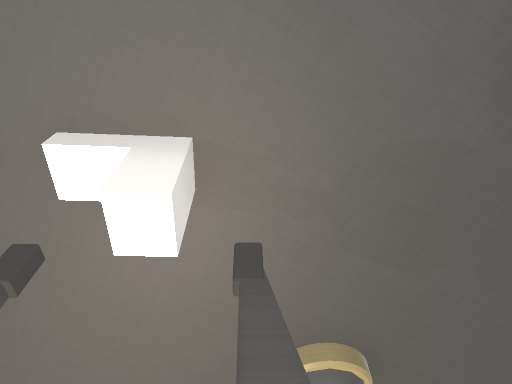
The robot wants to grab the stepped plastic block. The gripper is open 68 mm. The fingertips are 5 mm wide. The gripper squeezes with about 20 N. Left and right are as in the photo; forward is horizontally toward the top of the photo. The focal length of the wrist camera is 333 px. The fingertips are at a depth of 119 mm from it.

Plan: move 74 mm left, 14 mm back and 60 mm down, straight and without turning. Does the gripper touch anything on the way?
Yes

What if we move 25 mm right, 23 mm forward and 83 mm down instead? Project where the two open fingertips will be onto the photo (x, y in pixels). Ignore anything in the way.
(156, 111) and (284, 111)

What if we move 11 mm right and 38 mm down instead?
(111, 194) and (261, 193)

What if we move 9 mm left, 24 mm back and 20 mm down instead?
(64, 262) and (218, 261)

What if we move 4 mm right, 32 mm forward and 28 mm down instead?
(64, 136) and (245, 136)

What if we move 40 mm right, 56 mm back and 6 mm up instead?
(173, 356) and (329, 354)

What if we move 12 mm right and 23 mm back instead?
(92, 294) and (266, 293)

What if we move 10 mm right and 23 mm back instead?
(89, 294) and (262, 293)
